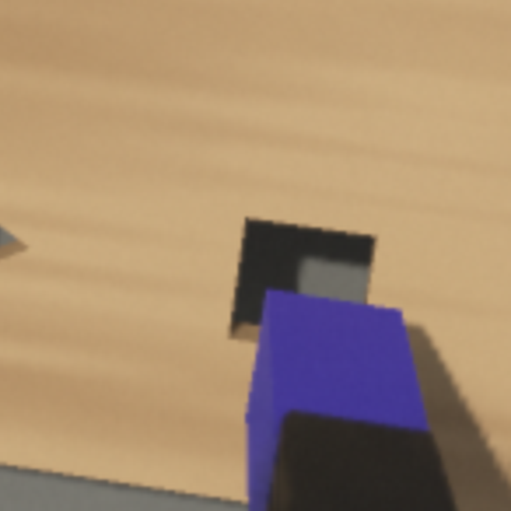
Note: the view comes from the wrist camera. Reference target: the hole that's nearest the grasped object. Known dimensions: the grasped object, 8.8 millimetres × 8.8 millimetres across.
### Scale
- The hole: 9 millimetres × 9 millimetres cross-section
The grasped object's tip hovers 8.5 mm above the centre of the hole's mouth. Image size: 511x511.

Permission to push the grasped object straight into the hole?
No. Swing the grasped object's tail end 3° to the left and 3° away from the viewer, pivoting on its tip. Move the grasped object 2 mm to the left and 2 mm toward the viewer. Then guide it straight in.
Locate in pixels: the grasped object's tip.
[322, 362]
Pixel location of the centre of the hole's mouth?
[302, 288]
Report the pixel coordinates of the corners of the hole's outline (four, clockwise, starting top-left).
[245, 217], [377, 236], [358, 358], [228, 338]
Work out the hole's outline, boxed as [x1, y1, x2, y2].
[228, 217, 377, 358]
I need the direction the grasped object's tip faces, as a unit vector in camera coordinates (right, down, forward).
[0.08, -0.25, 0.96]
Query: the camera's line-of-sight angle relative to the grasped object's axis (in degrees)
20
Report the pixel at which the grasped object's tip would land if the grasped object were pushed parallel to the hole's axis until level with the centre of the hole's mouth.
[324, 314]
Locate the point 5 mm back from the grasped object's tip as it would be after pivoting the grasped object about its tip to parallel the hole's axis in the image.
[321, 392]
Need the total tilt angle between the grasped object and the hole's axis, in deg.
4
